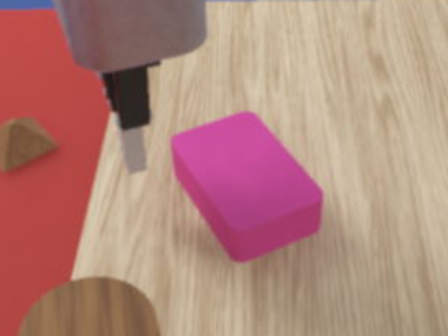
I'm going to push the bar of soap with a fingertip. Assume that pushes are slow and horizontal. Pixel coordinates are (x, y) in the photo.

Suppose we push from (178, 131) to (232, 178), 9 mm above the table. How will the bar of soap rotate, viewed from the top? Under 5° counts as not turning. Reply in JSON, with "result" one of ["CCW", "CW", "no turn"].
{"result": "no turn"}
